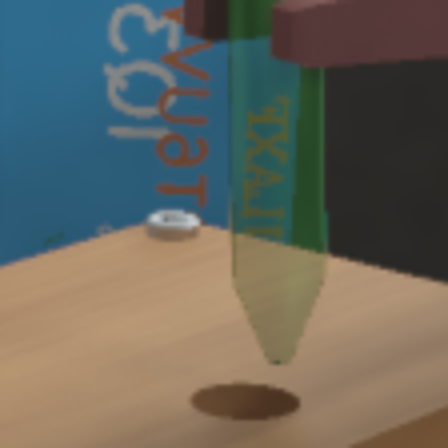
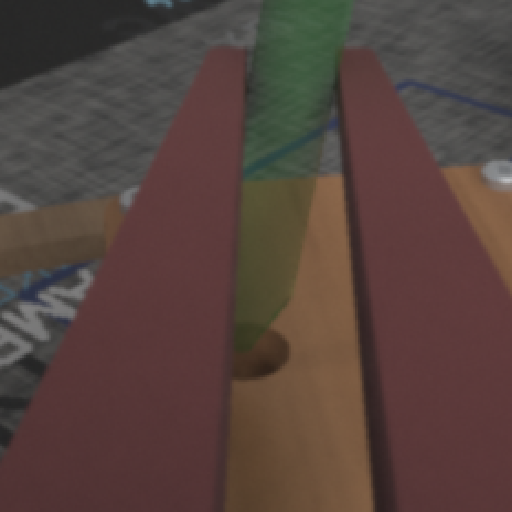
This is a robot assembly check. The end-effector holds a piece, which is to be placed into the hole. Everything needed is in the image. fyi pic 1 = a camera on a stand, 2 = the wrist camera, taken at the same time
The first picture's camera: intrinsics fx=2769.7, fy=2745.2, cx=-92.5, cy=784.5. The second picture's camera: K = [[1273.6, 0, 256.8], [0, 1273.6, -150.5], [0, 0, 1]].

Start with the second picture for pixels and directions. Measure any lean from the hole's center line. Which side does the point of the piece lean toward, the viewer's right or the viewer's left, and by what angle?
The viewer's left, 9°
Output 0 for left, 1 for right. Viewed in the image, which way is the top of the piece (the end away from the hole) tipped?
1
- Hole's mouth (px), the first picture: (244, 401)
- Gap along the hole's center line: 3.4 mm
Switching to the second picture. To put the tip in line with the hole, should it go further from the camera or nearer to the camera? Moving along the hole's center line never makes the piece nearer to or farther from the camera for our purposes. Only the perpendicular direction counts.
Further
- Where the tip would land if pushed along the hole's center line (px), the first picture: (277, 393)
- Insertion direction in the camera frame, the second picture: [0.00, 0.97, 0.23]
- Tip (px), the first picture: (279, 362)
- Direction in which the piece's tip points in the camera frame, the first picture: [0.05, 0.95, 0.29]
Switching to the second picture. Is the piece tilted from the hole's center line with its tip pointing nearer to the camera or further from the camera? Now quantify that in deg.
4° further
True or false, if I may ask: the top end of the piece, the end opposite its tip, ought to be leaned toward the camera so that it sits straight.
False
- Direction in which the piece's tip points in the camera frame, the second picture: [-0.17, 0.94, 0.30]
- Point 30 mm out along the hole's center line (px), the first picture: (259, 103)
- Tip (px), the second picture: (240, 346)
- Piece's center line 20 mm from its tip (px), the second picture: (269, 196)
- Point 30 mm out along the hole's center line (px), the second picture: (242, 115)
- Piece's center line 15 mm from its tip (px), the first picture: (277, 211)
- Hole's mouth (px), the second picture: (243, 350)
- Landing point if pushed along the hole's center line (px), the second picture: (240, 372)
